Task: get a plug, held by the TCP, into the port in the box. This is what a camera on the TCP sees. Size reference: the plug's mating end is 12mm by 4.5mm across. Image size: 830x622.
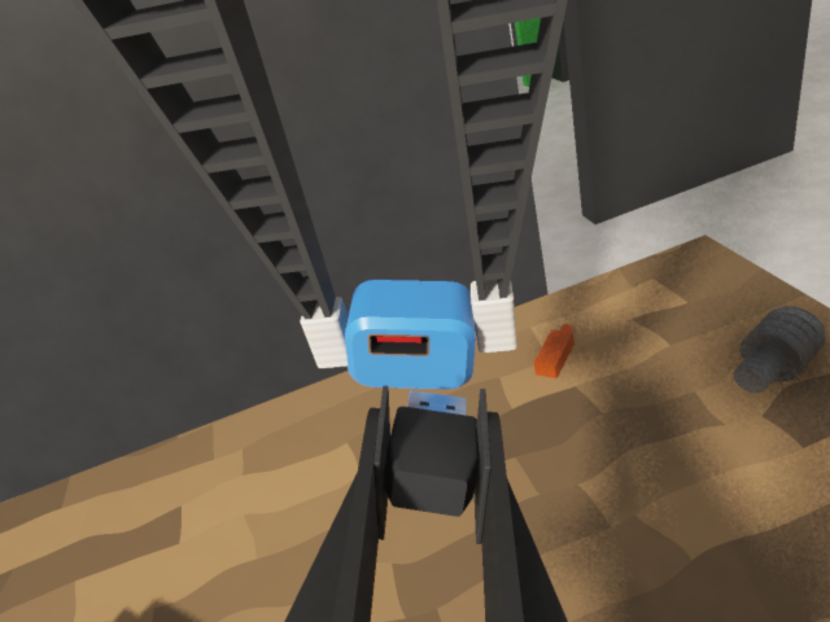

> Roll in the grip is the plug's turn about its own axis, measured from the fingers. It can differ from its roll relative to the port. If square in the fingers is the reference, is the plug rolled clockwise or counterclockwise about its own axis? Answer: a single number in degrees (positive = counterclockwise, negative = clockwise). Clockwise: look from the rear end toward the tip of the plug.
-6
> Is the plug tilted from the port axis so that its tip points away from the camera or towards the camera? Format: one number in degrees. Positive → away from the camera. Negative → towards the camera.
+20
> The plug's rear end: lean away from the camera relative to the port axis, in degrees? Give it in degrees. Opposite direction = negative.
-20
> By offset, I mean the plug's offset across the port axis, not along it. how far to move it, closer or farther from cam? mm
closer, 6.6 mm
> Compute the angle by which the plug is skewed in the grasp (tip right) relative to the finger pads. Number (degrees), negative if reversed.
+2
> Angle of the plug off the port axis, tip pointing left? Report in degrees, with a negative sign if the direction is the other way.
-3
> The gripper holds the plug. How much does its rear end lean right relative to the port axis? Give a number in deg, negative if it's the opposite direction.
-3
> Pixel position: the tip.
(437, 403)
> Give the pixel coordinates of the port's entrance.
(398, 345)
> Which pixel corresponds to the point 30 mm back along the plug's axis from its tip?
(429, 484)
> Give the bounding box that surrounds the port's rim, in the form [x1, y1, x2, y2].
[369, 335, 427, 354]
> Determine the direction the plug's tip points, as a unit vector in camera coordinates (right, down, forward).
[0.09, -0.30, 0.95]
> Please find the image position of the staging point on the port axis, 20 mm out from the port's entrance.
(392, 412)
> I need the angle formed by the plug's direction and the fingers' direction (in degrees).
20°
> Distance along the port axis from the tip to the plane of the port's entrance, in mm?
10.4 mm
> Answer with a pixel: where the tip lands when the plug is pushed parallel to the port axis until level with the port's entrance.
(437, 369)
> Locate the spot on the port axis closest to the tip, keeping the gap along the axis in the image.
(395, 378)
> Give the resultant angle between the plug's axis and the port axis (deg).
20°
